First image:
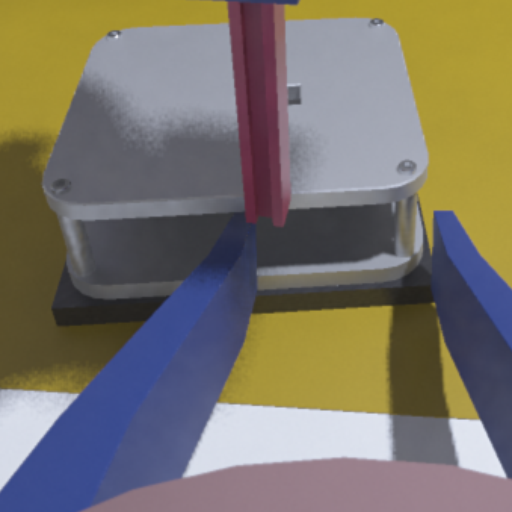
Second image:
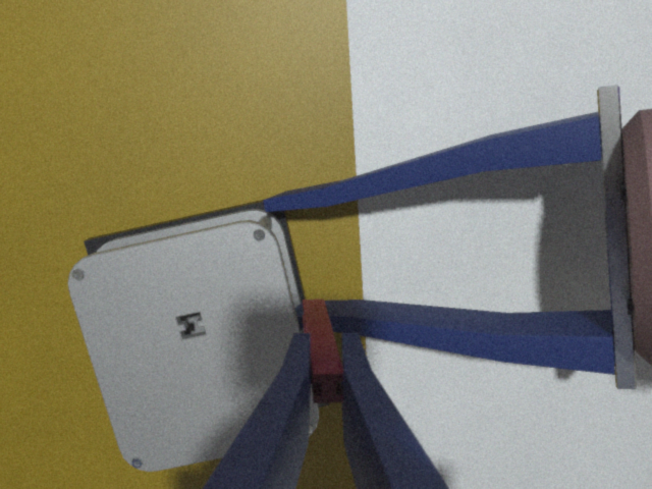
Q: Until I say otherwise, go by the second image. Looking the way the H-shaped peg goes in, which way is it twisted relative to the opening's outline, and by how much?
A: Clockwise, 12°
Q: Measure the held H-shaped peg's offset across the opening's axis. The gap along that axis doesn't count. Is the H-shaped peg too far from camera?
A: No
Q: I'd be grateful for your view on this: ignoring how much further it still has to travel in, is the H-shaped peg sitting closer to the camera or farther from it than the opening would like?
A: closer
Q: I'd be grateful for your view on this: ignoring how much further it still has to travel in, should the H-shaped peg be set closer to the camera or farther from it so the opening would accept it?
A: farther
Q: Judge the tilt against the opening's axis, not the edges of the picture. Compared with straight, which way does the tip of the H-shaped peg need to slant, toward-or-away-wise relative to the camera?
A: Toward the camera
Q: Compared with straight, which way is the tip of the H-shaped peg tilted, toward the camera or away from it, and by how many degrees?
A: Away from the camera, 4°
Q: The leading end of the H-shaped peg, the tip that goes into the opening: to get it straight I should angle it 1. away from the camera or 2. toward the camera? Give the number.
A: 2
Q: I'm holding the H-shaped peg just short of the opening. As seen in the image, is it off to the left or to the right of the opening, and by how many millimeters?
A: To the right, 39 mm
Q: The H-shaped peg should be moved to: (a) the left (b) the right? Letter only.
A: a
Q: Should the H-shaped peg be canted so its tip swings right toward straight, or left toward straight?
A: Right
